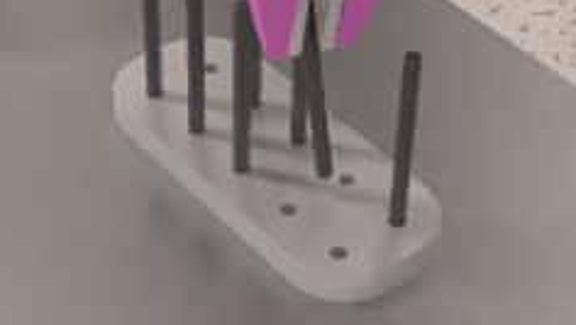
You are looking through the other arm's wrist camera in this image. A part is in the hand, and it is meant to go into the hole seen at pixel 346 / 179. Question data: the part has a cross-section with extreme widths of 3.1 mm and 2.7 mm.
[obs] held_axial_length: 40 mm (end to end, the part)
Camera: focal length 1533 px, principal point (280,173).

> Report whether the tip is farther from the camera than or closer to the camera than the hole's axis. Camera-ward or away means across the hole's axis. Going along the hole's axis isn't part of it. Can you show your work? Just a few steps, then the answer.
Tip at (324,175), hole at (346,179)
Gap along the axis ≈ 3.9 mm
Pushed straight in, it lands at (323,192)
Its miss has a component of 13.6 px closer to the camera
Scale that way ≈ 3.71 px/mm
Offset = 13.6 / 3.71 = 3.7 mm
So: Closer

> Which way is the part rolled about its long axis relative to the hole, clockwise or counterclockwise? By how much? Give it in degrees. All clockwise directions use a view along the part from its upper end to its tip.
Can't tell exactly from this view: somewhere between 56° clockwise and 6° clockwise. A closer look or another angle would help.

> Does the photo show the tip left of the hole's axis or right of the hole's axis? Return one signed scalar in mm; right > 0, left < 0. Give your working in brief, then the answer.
Tip at (324,175), hole at (346,179)
Gap along the axis ≈ 3.9 mm
Pushed straight in, it lands at (323,192)
Its miss has a component of 21.7 px left
Scale that way ≈ 5.6 px/mm
Offset = 21.7 / 5.6 = 3.9 mm
So: -3.9

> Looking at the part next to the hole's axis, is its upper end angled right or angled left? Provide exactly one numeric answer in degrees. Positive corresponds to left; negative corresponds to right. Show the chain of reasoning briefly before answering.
Tip at (324,175)
30 mm back along its center line: (307,26)
If it were straight, that would be at (332,36)
The difference has a component of 25.9 px left
At about 6.09 px/mm, that's 25.9 / 6.09 = 4.3 mm
Its upper end leans asin(4.3 / 30) = 8° that way, so its tip points right
So: 8

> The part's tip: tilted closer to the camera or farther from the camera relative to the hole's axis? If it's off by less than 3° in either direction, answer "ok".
Closer

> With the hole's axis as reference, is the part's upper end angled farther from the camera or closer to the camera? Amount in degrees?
6° farther
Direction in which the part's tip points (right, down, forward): [0.11, 0.82, 0.56]
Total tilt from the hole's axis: 10°
